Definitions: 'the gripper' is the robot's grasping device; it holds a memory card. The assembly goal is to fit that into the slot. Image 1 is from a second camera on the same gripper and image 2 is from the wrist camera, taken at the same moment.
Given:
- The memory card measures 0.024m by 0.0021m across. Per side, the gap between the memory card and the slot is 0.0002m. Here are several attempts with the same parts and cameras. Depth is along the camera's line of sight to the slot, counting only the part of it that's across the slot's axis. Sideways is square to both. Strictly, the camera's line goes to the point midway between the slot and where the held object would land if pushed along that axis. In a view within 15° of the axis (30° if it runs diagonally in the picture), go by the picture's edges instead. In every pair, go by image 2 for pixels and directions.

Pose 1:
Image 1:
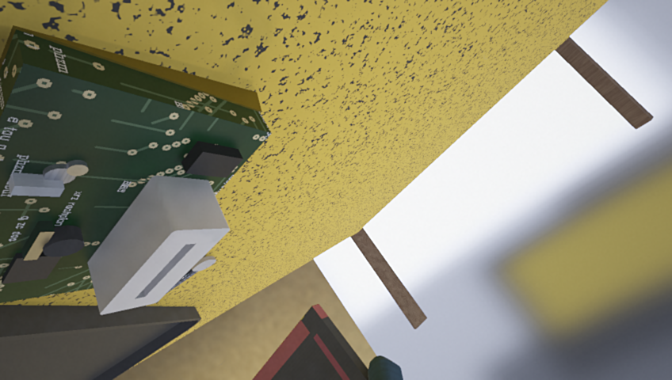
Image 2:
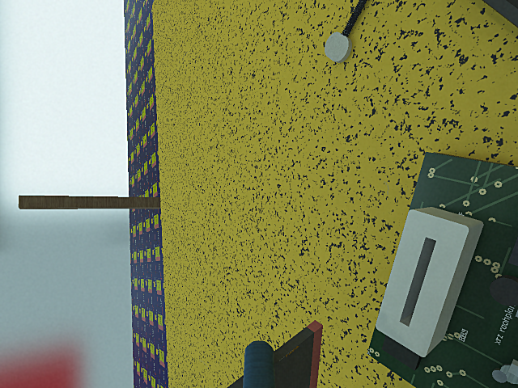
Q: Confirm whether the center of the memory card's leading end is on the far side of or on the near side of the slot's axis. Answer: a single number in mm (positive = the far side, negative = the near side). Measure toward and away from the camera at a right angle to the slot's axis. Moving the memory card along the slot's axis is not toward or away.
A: 19
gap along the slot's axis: 27 mm

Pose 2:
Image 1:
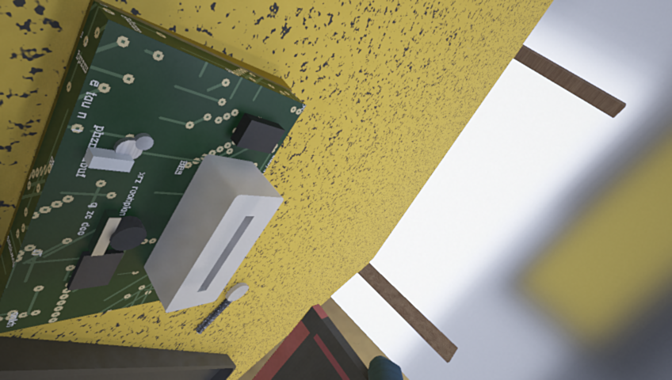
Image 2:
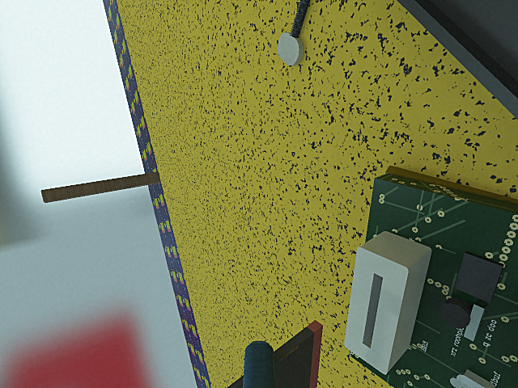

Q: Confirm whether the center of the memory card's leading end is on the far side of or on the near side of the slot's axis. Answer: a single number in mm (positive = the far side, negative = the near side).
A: 0
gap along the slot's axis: 24 mm

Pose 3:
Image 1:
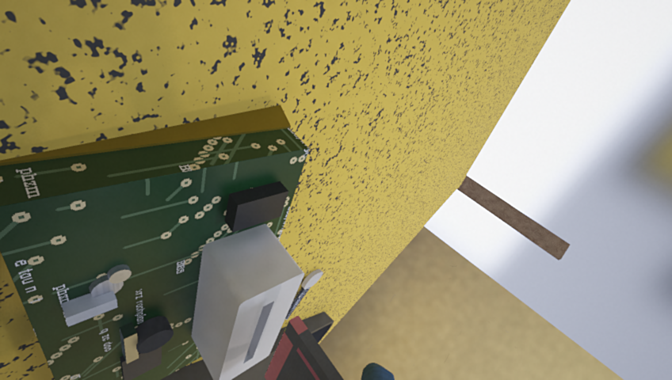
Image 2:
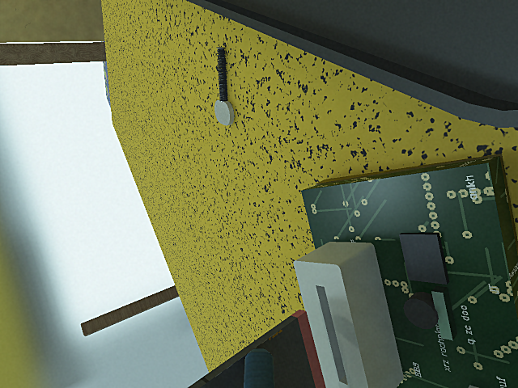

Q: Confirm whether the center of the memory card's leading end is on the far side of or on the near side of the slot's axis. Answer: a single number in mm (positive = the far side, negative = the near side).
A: 3
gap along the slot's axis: 6 mm

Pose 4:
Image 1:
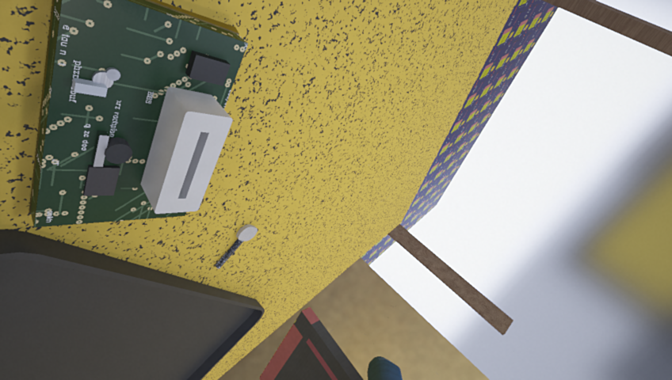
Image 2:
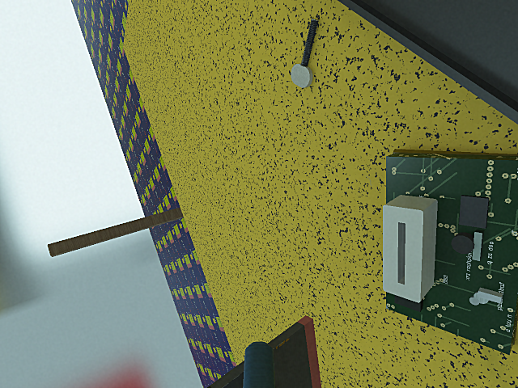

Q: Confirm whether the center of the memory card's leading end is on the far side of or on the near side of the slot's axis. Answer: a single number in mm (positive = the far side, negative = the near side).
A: -3
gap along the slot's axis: 60 mm

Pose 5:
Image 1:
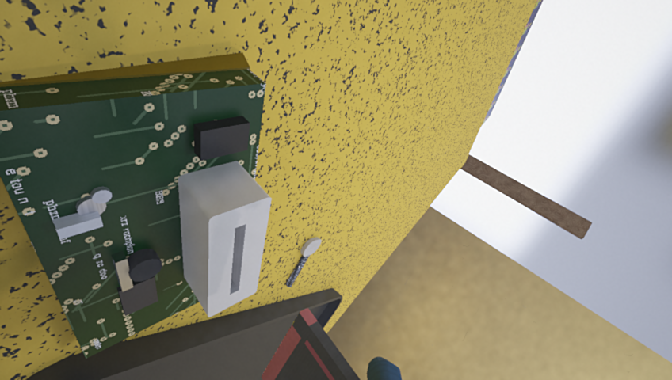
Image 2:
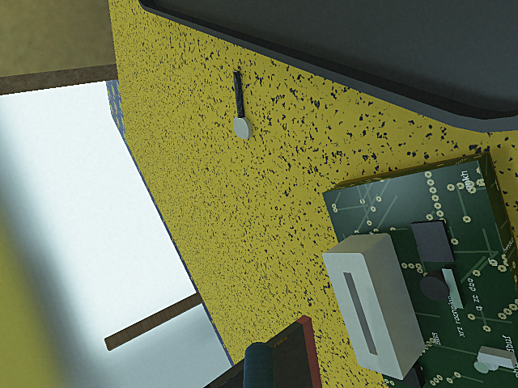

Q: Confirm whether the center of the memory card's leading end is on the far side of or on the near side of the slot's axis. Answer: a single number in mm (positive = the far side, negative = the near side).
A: -2
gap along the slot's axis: 22 mm

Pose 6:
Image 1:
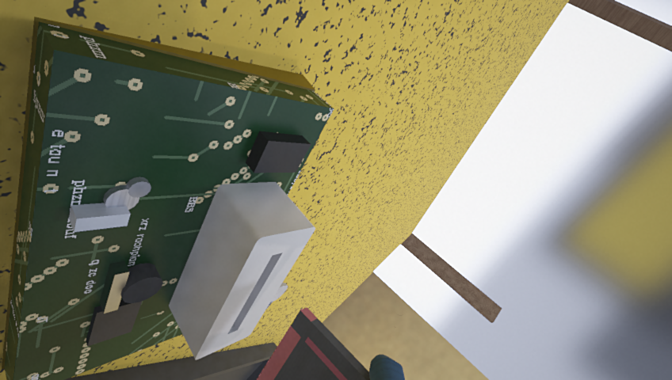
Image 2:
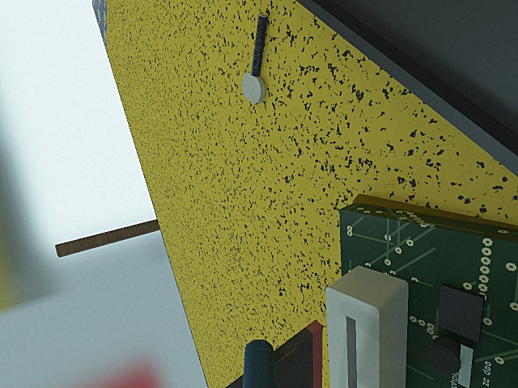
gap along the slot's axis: 10 mm
